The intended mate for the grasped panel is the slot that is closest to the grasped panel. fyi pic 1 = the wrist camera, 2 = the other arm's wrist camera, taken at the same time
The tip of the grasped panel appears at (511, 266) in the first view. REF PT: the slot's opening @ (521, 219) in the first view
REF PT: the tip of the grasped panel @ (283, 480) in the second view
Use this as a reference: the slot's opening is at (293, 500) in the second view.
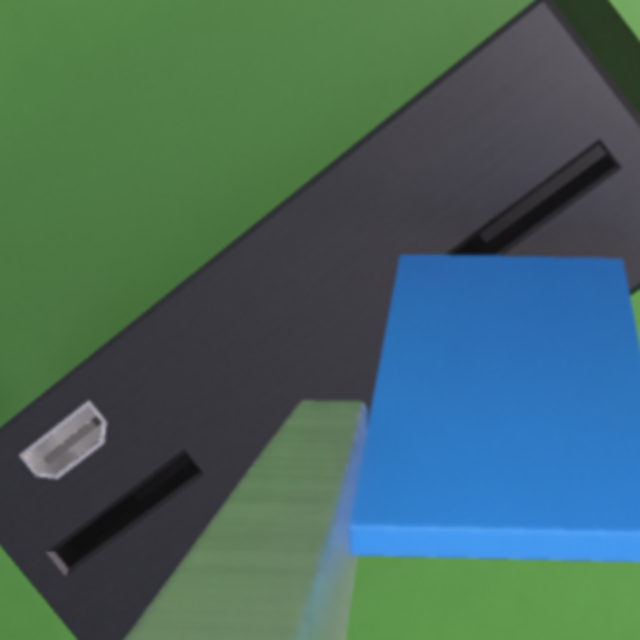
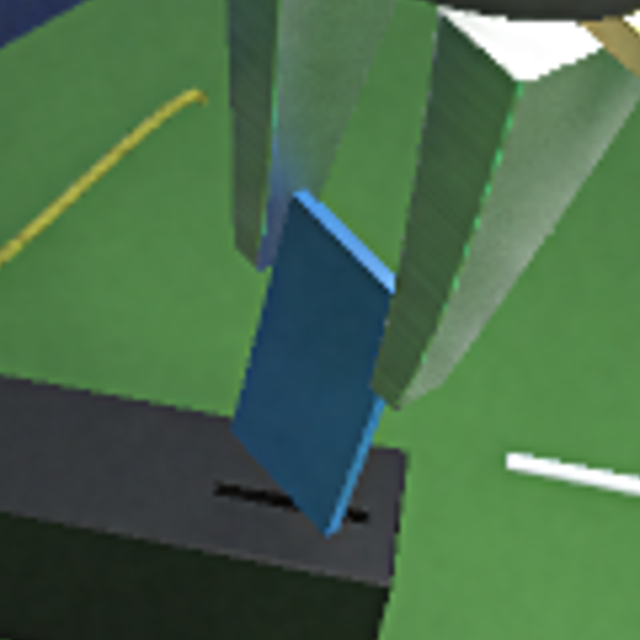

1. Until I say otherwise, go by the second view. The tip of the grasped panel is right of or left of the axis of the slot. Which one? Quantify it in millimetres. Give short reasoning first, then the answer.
Tip at (283, 480), slot at (293, 500)
Gap along the axis ≈ 8.2 mm
Pushed straight in, it lands at (277, 510)
Its miss has a component of 13.5 px left
Scale that way ≈ 5.08 px/mm
Offset = 13.5 / 5.08 = 2.7 mm
Answer: Left, 2.7 mm
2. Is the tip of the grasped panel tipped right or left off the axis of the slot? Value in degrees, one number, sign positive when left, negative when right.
5
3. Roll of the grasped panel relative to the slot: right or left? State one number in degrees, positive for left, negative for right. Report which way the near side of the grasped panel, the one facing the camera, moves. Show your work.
Across its tip, its midline runs from (236, 428) to (331, 534)
Matched to the slot, that would run from (209, 462) to (356, 498)
So it's rolled about 40° left
Answer: 40
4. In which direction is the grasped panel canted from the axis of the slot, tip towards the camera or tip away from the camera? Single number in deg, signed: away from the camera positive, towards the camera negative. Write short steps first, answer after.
Tip at (283, 480)
50 mm back along its center line: (335, 315)
If it were straight, that would be at (319, 271)
The difference has a component of 34.5 px towards the camera
At about 3.43 px/mm, that's 34.5 / 3.43 = 10.1 mm
Its rear end leans asin(10.1 / 50) = 12° that way, so its tip points away from the camera
Answer: 12
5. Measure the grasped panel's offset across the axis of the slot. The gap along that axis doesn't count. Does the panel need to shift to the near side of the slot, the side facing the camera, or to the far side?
far
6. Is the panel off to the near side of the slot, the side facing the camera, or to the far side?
near
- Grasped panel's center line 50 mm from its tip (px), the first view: (512, 451)
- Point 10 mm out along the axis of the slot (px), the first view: (507, 237)
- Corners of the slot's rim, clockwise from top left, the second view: (220, 480), (368, 509), (366, 521), (217, 492)
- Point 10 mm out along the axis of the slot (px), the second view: (300, 463)
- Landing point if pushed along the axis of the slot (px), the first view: (522, 251)
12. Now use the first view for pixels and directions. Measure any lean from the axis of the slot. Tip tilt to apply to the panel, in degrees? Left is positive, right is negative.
-11°
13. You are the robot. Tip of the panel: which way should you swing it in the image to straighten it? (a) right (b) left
a
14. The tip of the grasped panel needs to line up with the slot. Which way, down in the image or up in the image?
Up
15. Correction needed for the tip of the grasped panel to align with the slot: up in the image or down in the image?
Up
